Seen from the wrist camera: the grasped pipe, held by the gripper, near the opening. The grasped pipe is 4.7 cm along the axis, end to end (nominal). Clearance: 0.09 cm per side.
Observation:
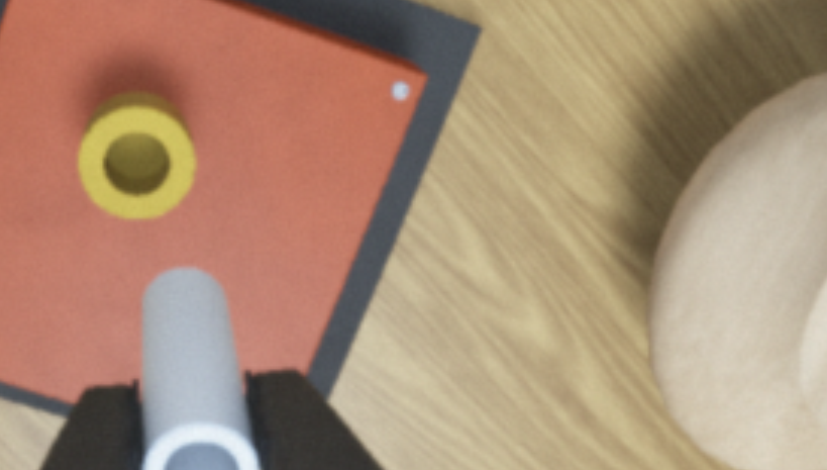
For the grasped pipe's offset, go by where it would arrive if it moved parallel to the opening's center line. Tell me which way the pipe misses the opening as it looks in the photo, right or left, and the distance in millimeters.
Right, 7.7 millimeters
